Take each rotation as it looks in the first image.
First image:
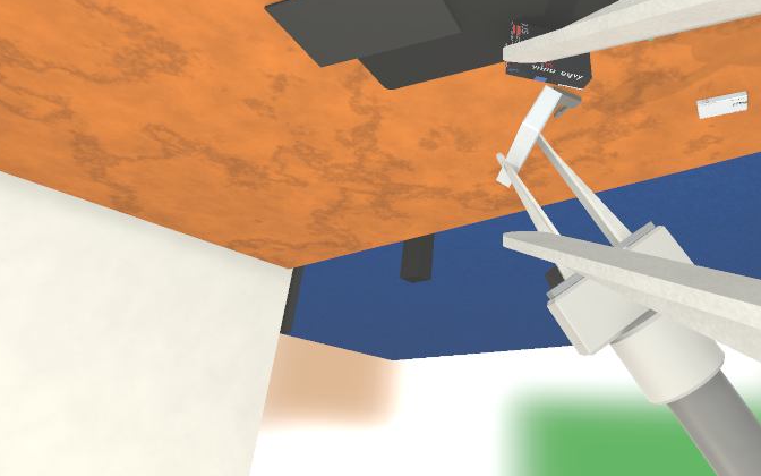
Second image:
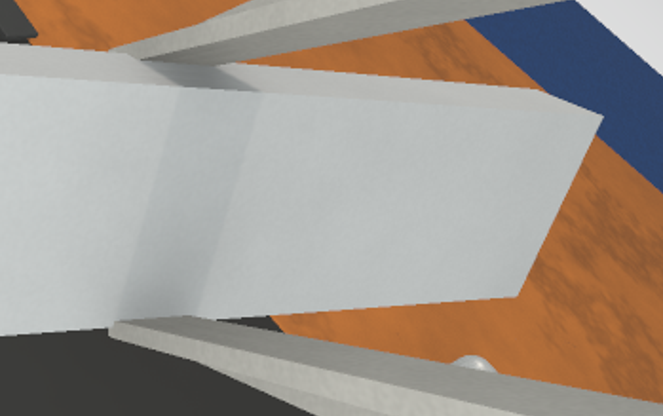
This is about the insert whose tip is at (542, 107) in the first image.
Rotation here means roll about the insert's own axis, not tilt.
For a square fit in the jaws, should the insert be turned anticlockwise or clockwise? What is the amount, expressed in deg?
clockwise, 26°
